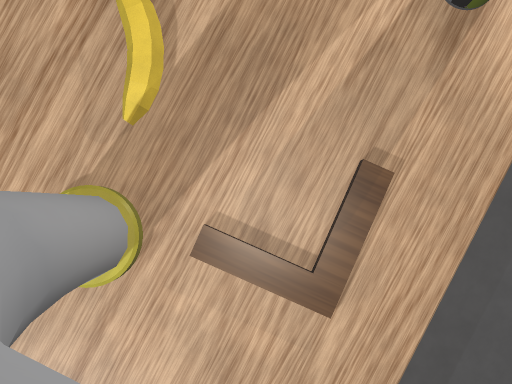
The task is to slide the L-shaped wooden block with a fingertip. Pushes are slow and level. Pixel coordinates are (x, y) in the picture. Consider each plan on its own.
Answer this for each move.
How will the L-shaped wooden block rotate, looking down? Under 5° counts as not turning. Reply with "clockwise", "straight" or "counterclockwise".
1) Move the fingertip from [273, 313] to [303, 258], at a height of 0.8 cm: straight
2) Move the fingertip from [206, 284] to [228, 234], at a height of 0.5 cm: clockwise
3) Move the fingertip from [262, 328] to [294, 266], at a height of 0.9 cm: straight
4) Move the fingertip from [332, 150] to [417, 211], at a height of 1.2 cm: clockwise
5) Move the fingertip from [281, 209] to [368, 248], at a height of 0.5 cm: clockwise
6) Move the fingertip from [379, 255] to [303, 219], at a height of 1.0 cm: counterclockwise
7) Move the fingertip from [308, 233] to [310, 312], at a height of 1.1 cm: straight
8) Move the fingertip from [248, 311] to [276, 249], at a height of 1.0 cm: clockwise
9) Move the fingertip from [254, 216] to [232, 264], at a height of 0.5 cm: counterclockwise
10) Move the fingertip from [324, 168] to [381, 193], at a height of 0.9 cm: clockwise
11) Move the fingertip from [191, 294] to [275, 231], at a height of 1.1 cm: clockwise
